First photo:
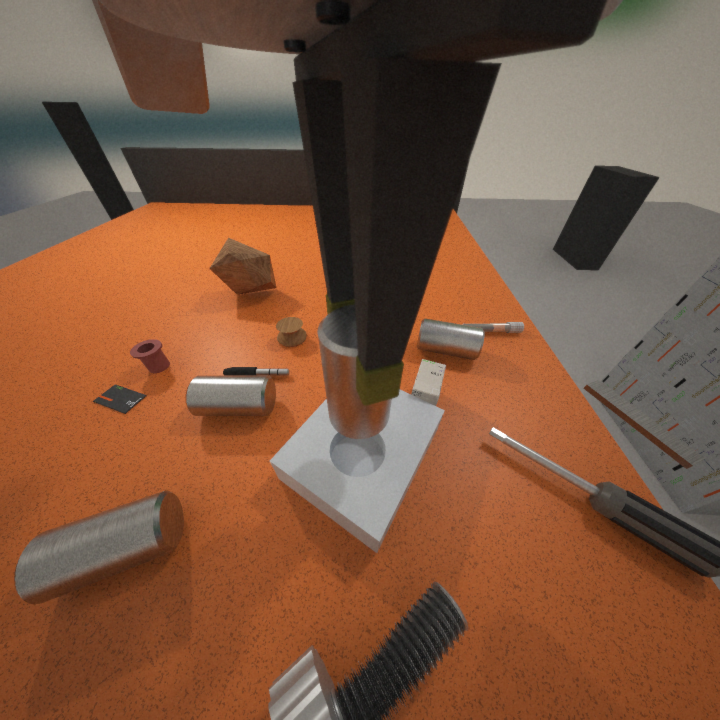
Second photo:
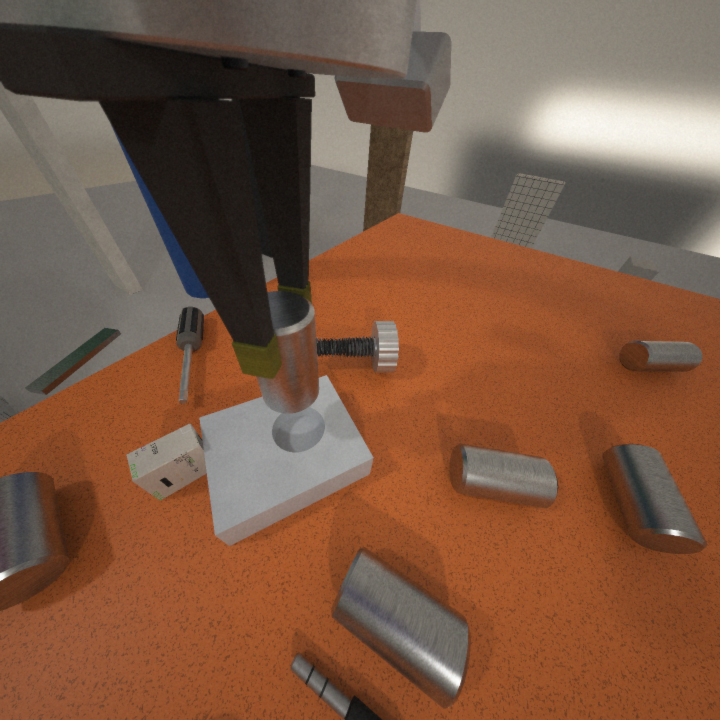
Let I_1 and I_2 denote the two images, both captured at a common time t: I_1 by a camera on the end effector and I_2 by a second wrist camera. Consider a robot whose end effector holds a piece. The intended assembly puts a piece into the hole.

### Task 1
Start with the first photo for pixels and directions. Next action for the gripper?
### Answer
It's lined up and straight, so push it straight in.
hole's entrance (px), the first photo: (357, 448)
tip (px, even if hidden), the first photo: (359, 413)
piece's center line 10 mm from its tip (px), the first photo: (359, 402)
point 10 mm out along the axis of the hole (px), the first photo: (357, 440)
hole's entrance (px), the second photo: (298, 427)
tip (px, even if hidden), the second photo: (291, 392)
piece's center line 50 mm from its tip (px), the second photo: (279, 323)
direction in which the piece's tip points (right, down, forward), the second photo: [-0.07, 0.70, 0.71]
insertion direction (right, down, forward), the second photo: [-0.07, 0.70, 0.71]
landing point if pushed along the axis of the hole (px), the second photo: (298, 426)
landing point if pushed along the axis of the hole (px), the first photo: (358, 449)

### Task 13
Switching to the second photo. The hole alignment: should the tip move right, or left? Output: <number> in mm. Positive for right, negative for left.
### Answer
0.3
